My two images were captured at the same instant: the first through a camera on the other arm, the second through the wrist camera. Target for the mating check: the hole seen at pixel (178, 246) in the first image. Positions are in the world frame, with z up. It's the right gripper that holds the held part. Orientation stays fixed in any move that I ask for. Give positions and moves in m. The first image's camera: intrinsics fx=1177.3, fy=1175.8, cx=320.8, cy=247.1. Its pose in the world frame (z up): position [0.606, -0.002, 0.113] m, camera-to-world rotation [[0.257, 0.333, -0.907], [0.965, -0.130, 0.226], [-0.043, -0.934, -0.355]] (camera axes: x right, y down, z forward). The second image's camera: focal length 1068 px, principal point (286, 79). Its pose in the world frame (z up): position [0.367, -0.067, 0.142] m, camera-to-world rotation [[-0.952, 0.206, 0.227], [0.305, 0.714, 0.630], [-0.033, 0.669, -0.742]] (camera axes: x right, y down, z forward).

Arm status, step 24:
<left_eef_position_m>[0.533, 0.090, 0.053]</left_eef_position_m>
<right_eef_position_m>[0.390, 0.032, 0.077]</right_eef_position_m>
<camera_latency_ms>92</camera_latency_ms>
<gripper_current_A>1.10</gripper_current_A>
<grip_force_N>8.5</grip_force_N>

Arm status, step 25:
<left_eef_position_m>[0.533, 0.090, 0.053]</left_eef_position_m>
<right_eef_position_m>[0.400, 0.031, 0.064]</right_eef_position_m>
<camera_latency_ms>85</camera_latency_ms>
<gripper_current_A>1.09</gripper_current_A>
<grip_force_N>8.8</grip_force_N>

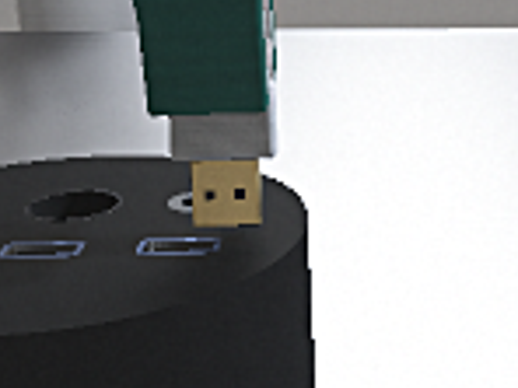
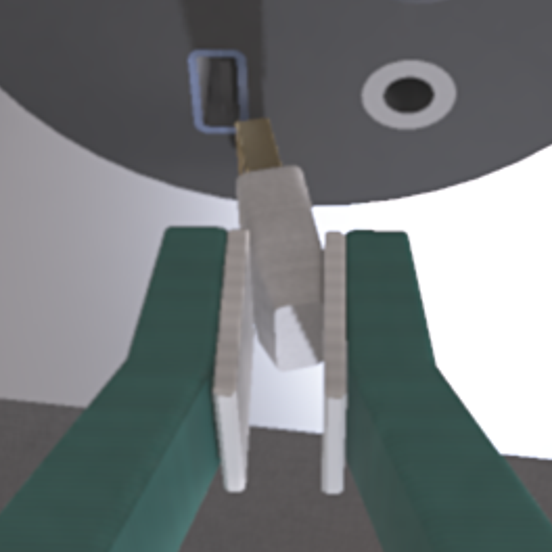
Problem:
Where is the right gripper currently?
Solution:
[0.400, 0.031, 0.064]
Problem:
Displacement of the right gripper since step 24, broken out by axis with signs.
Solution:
[0.010, -0.001, -0.013]
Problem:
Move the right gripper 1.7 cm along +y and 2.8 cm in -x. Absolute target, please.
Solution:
[0.372, 0.048, 0.064]
